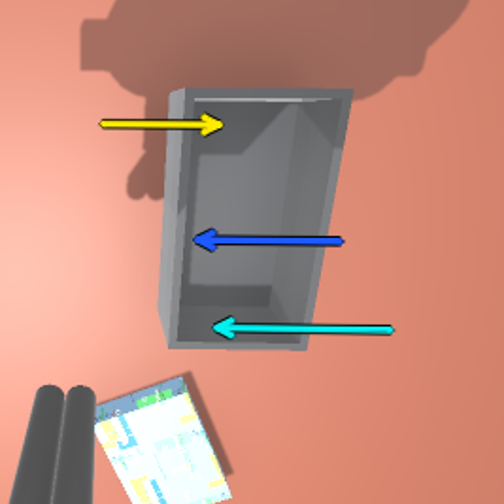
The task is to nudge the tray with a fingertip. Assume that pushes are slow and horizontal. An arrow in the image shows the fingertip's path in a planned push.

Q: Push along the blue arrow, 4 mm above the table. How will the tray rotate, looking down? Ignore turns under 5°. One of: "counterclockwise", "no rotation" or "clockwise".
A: clockwise
